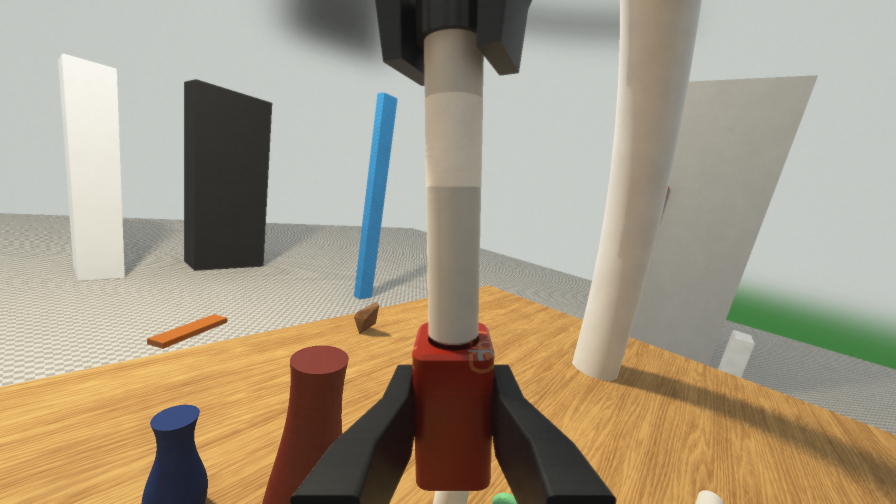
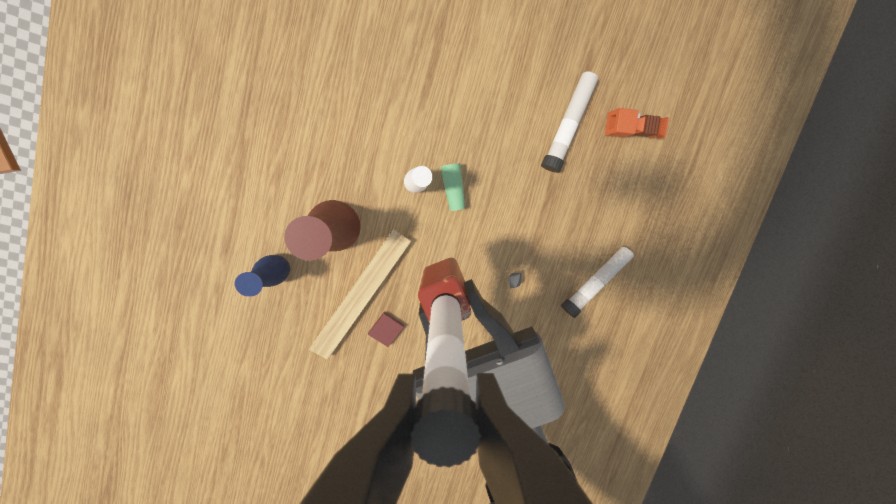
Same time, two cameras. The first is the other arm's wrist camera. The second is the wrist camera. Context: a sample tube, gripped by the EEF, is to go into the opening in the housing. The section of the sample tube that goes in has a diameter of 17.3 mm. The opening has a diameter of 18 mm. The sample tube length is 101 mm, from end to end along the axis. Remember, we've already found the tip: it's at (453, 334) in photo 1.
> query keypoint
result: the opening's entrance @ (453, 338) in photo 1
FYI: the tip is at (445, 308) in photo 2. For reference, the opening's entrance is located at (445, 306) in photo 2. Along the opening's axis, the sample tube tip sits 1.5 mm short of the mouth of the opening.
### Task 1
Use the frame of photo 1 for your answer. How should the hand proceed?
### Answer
It's lined up and straight, so push it straight in.
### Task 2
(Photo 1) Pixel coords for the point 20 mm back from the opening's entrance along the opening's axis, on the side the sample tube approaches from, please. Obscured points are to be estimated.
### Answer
(453, 283)
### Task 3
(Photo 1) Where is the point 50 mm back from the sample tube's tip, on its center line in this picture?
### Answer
(453, 186)
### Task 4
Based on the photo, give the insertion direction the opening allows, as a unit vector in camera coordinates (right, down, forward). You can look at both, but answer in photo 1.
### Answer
[0.00, 0.98, 0.21]
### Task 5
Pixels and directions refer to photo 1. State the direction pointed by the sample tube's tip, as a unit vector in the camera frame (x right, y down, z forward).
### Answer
[0.00, 0.98, 0.22]
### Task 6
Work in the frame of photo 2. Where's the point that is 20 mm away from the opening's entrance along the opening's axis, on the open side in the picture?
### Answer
(445, 321)
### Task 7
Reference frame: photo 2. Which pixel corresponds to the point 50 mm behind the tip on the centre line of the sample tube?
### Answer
(445, 351)
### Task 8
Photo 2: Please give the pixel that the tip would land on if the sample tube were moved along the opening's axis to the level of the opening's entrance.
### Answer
(445, 307)
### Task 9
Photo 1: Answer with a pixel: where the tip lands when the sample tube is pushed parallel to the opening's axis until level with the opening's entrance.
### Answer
(453, 338)
